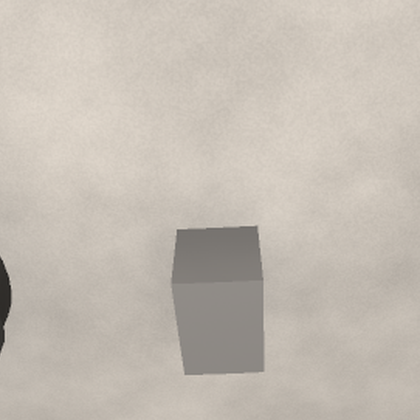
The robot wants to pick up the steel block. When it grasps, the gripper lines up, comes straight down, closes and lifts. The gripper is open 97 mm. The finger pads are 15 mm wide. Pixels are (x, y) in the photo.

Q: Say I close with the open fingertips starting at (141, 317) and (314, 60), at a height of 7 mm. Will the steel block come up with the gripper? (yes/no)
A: no
